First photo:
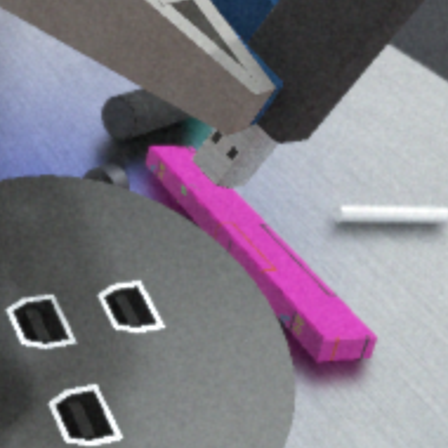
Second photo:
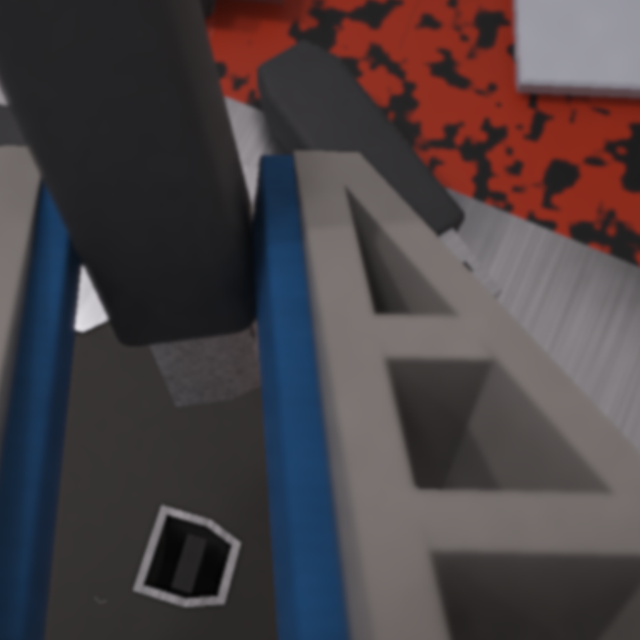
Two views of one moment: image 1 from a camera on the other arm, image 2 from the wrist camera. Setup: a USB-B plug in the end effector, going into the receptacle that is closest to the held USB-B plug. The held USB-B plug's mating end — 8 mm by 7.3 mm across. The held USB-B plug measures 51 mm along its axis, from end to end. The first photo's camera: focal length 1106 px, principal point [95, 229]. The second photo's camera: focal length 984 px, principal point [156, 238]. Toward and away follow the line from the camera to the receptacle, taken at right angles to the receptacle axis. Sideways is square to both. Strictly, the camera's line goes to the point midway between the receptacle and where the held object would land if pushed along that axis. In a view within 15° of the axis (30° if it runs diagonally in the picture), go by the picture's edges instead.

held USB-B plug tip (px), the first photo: [214, 171]
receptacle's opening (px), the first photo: [129, 307]
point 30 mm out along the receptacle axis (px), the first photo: [198, 194]
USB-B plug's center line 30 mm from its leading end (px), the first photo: [338, 15]
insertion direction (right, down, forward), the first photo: [-0.34, 0.64, 0.69]
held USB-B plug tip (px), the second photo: [220, 362]
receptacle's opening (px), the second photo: [189, 559]
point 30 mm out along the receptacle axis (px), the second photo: [207, 410]
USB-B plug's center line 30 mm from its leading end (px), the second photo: [121, 79]
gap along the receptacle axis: 36 mm
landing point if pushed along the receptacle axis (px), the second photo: [196, 554]
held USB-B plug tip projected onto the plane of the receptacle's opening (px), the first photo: [128, 311]

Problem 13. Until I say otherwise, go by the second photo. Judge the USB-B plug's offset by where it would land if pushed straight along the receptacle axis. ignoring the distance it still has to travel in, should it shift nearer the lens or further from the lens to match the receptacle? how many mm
nearer the lens, 1 mm

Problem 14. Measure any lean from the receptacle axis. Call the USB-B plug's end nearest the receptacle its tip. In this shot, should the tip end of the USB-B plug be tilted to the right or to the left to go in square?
It should be tilted to the left.

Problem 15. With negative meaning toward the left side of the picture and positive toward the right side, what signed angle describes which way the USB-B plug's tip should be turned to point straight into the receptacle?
-16°

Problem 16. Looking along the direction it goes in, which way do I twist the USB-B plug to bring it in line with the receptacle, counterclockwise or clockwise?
Twist it 16° clockwise.

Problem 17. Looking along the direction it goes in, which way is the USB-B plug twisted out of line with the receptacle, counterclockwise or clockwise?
It's twisted 16° counterclockwise out of line.

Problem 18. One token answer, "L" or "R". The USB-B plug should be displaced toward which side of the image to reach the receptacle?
L
